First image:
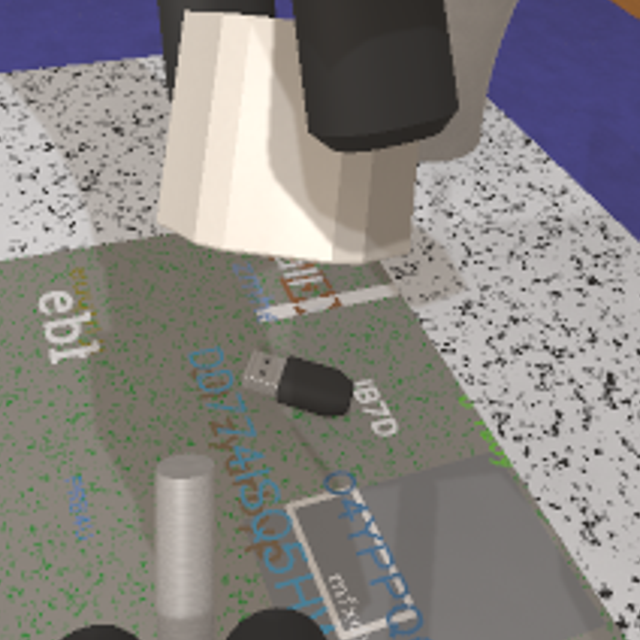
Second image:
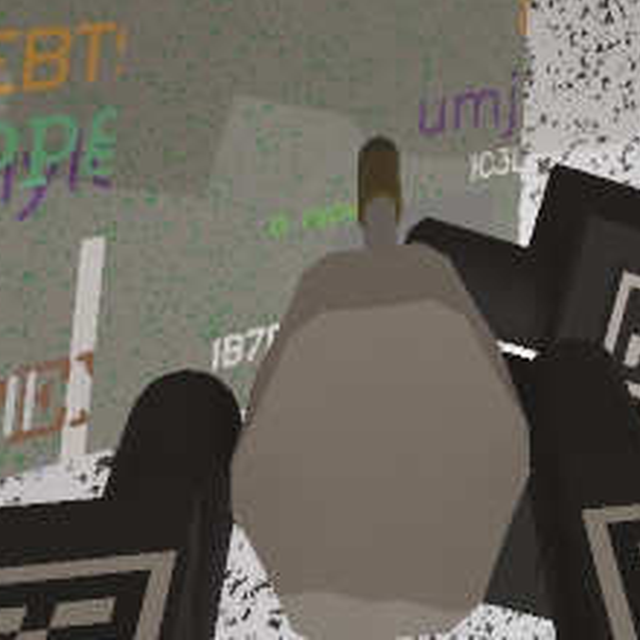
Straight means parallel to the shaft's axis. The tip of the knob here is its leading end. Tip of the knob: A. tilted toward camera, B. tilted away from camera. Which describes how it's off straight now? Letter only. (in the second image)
B
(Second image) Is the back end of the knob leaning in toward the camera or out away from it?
toward
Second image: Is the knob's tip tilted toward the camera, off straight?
No.
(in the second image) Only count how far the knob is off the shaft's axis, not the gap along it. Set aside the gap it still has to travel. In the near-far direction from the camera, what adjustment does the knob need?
Move it farther from the camera.
